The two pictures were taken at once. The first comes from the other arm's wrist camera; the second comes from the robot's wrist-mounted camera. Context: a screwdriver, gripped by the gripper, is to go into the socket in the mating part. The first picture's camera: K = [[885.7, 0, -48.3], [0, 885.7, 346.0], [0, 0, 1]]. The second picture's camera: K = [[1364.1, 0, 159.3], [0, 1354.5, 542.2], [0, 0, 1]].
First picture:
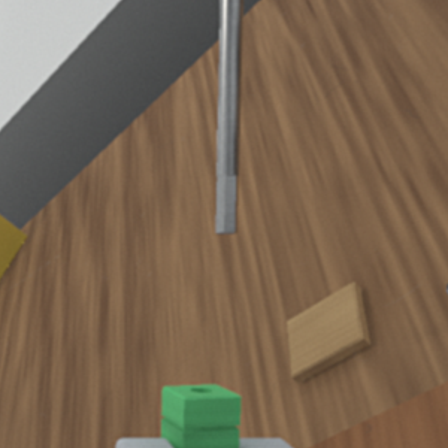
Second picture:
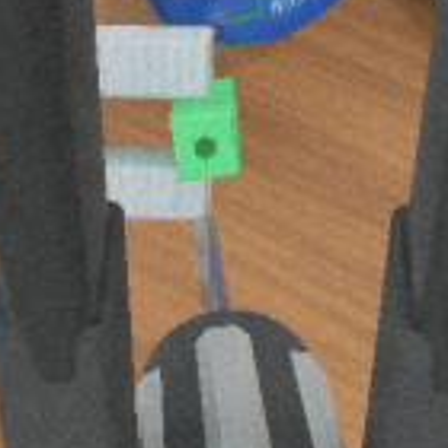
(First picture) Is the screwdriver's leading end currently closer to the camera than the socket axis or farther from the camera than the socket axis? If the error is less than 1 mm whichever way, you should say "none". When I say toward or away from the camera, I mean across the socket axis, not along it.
Farther
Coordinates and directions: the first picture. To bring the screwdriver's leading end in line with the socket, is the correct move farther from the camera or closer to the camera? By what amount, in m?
Closer, 0.0015 m
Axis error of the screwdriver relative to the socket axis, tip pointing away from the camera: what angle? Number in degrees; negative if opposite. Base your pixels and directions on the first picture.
-4
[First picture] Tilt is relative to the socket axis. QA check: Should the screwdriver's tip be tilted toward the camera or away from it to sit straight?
The tip should be tilted 4° away from the camera.
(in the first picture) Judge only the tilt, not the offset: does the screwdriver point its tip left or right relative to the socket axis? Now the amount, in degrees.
Right, 1°
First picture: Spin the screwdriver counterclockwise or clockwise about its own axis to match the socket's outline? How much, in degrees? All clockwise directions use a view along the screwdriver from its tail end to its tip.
Can't tell exactly from this view: somewhere between 6° clockwise and 25° counterclockwise. A closer look or another angle would help.
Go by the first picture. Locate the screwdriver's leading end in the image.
(226, 234)
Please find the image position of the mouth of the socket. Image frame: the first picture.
(201, 390)
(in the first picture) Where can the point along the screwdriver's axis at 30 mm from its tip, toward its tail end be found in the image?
(230, 58)
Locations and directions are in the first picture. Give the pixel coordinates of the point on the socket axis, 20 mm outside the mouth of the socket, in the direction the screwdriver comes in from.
(205, 278)
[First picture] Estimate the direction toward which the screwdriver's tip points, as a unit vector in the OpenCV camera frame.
[0.00, 1.00, 0.09]
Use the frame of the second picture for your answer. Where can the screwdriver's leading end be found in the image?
(204, 224)
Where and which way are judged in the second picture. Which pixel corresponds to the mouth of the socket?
(205, 148)
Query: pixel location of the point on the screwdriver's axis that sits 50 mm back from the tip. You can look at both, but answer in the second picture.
(224, 367)
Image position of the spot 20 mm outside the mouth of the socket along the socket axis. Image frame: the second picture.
(202, 185)
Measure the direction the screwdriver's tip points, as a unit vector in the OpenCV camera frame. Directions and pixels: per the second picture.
[-0.02, -0.53, 0.85]
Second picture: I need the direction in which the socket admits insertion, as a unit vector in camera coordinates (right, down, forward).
[0.05, -0.53, 0.85]
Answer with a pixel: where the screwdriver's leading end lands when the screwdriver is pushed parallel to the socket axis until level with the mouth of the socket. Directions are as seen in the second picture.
(208, 169)
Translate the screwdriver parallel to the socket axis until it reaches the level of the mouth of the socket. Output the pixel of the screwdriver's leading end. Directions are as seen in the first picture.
(219, 389)
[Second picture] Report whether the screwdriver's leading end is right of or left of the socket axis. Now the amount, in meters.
Right, 0.0007 m
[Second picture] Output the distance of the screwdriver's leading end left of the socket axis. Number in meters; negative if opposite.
-0.0007
